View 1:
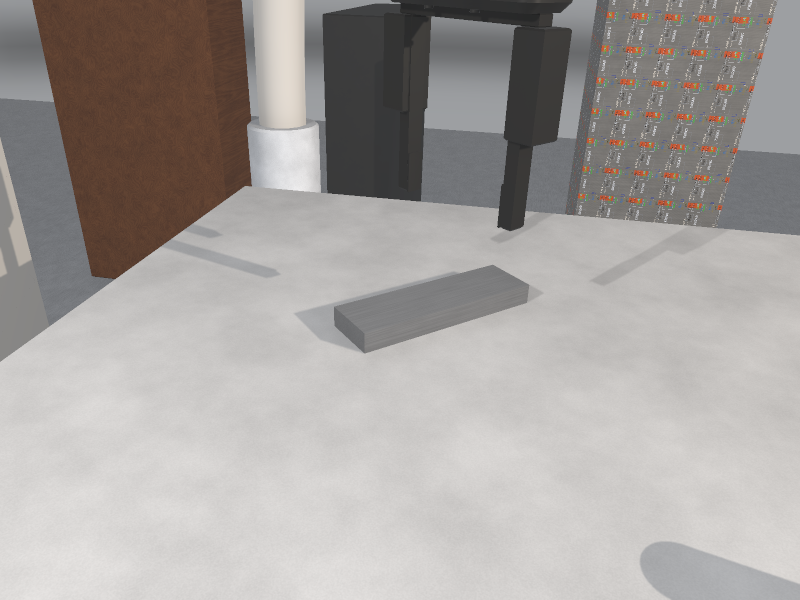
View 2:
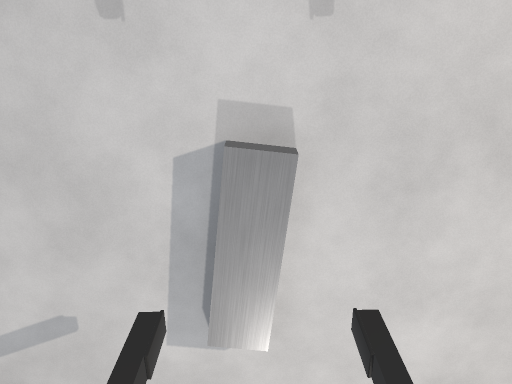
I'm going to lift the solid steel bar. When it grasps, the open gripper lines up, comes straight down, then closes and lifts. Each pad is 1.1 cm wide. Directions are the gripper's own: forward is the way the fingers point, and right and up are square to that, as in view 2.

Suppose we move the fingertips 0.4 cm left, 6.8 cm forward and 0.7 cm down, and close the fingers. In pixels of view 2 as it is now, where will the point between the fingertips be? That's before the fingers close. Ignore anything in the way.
(251, 251)

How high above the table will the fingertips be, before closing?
0.5 cm

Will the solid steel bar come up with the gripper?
Yes.

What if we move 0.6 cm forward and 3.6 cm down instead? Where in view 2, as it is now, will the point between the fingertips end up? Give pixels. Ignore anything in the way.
(259, 374)

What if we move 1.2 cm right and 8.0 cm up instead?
(291, 121)

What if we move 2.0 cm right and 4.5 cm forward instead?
(296, 260)

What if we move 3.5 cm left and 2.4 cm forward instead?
(182, 285)
